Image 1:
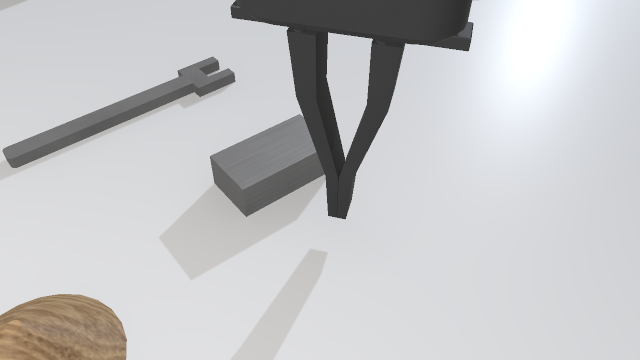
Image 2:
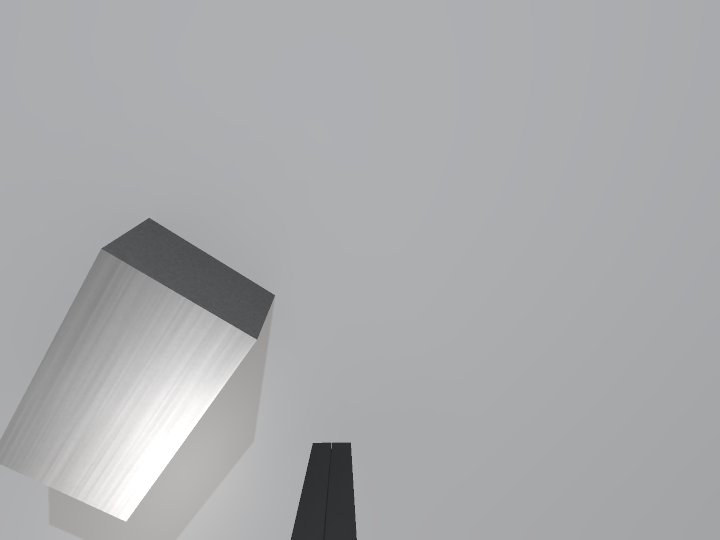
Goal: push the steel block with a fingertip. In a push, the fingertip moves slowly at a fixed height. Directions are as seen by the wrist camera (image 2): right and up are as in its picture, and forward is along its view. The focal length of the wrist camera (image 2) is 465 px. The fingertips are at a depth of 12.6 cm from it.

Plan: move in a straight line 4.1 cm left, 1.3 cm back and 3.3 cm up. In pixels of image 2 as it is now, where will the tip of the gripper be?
(161, 351)

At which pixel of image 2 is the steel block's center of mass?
(137, 374)

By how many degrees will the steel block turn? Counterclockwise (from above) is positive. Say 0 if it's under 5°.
34

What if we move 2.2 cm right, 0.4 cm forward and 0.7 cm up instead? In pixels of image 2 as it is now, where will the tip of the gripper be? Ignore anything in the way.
(411, 436)

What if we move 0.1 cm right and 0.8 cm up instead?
(336, 437)
